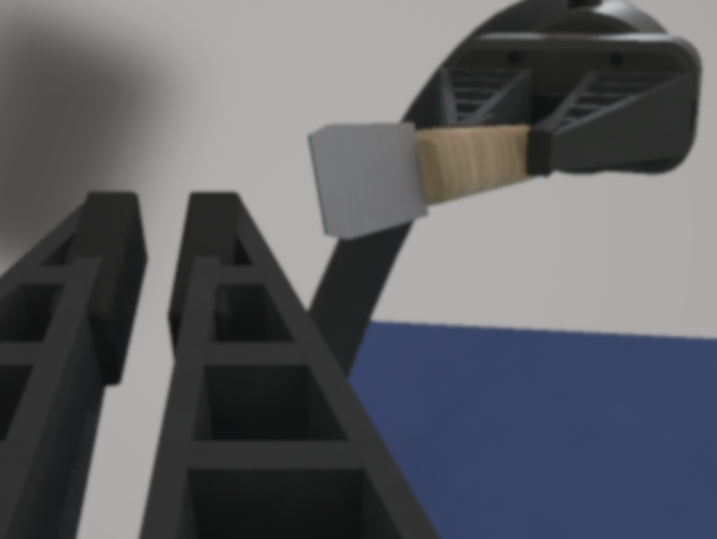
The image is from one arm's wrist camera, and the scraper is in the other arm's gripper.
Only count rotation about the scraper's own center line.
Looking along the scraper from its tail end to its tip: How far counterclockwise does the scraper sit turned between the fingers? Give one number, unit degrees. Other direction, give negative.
-13
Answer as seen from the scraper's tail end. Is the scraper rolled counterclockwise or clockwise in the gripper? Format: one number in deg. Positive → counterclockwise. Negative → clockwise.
-13
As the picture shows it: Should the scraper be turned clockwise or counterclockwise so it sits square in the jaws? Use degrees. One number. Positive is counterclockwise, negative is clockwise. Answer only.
-13
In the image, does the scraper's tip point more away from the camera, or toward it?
Toward
